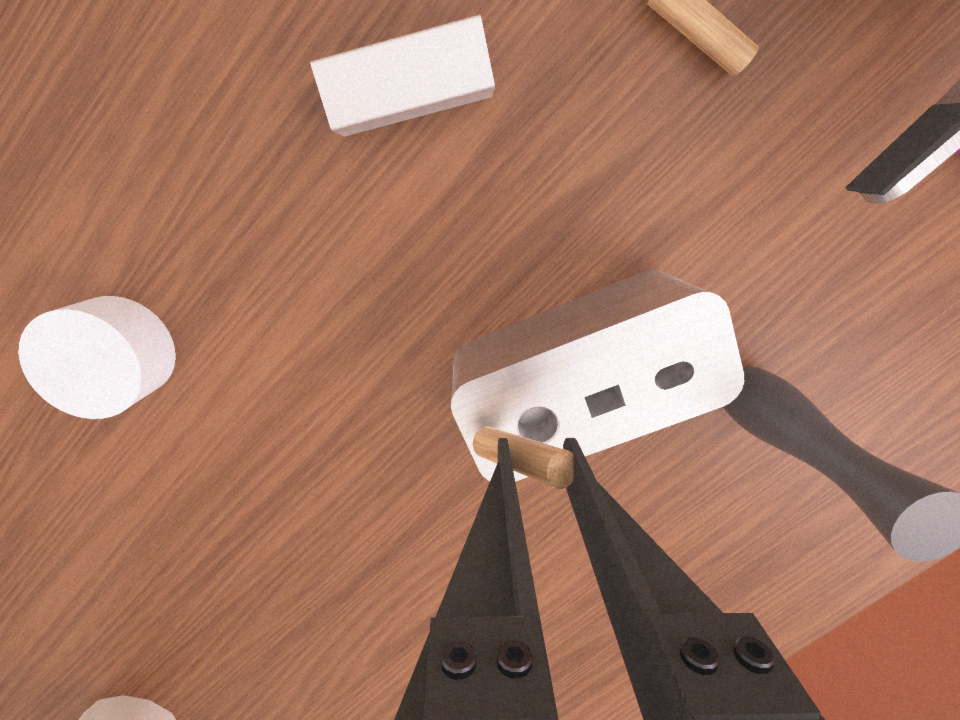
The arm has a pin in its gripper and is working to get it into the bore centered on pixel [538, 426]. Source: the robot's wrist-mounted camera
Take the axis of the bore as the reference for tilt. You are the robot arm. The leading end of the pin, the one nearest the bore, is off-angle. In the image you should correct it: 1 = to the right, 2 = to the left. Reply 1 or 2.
1
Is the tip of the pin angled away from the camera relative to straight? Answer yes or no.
yes
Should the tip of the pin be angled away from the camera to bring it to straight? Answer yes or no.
no
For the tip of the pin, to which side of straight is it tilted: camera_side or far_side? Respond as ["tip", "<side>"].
["tip", "far_side"]
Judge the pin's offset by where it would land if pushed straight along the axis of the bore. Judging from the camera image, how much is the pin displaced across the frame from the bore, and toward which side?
18.0 mm toward the left
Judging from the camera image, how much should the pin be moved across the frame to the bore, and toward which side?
18.0 mm toward the right
